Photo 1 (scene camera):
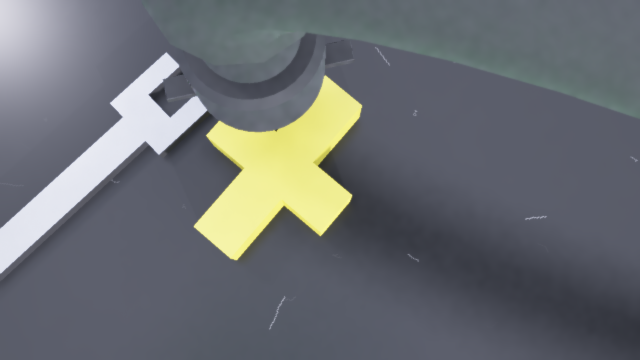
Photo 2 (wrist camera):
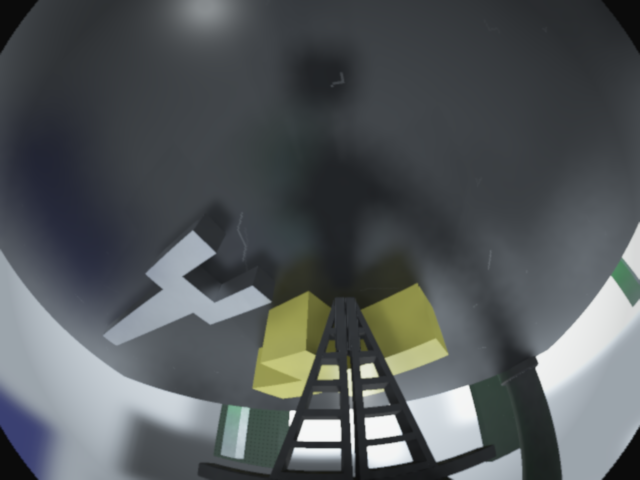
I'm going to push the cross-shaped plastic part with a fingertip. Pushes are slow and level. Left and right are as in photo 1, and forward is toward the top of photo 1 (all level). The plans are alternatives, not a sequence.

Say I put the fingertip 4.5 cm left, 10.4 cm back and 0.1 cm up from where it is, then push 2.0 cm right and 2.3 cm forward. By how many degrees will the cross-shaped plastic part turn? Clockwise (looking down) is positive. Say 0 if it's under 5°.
0

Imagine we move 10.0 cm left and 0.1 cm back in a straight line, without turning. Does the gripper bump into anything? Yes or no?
Yes

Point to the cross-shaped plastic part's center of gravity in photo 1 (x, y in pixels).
(280, 169)

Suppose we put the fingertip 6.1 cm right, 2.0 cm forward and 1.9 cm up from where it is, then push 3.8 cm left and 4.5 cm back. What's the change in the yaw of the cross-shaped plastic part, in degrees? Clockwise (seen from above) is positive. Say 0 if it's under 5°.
0

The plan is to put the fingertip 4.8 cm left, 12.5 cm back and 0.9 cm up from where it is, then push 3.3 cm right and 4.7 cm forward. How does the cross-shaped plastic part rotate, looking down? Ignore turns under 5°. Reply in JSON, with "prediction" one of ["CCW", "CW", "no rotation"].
{"prediction": "no rotation"}

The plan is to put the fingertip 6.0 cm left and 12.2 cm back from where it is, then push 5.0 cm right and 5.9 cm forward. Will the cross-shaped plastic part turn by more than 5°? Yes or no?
No

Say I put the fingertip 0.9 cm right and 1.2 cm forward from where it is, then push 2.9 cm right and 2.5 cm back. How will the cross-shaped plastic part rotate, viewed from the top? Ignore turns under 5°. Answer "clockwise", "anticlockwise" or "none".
clockwise

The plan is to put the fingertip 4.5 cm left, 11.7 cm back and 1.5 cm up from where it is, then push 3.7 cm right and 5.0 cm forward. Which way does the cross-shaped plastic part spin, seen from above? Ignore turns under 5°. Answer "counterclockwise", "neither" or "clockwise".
neither

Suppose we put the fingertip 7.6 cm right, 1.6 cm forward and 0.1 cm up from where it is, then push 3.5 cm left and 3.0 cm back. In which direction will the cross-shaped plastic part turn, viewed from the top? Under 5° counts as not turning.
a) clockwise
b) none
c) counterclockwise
b
